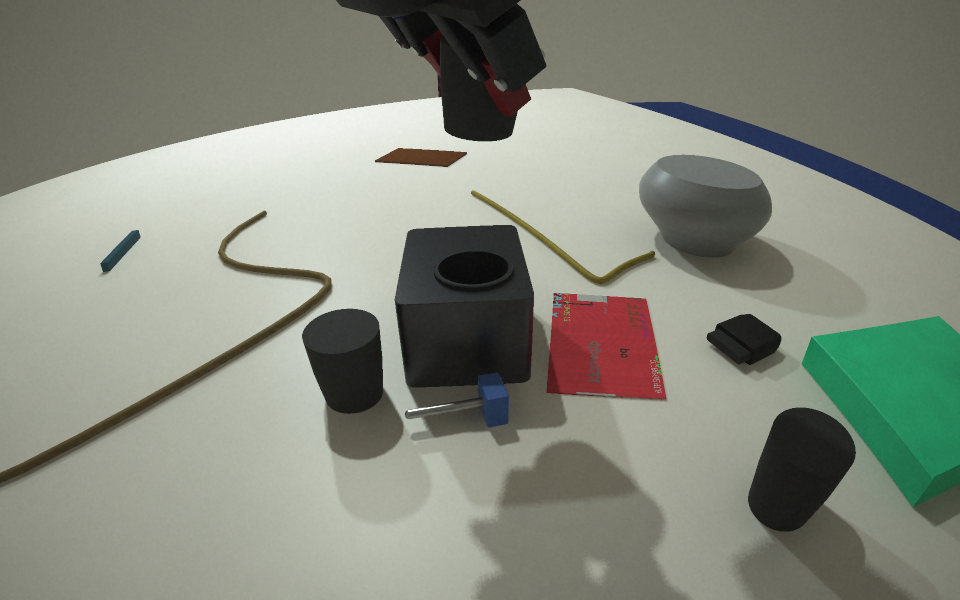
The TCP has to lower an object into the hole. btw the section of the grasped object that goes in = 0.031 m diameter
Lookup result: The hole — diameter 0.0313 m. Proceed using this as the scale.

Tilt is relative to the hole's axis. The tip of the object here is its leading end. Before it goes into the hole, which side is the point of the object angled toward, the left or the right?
It's angled toward the left.

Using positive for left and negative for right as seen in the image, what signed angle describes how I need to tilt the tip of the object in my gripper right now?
-5.2°

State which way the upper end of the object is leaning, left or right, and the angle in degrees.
Right, 5.2 degrees

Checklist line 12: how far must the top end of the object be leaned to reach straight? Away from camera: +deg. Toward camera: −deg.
7.1°

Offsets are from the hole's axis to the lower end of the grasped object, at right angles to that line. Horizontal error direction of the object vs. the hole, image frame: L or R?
R

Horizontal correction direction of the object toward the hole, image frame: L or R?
L

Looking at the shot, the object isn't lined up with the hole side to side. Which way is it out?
Right

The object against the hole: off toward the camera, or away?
toward the camera

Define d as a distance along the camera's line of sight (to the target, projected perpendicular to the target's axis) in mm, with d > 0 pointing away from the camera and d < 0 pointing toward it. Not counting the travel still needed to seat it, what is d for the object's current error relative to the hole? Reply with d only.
-1.9

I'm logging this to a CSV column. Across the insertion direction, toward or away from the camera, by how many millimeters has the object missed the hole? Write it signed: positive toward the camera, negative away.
1.9
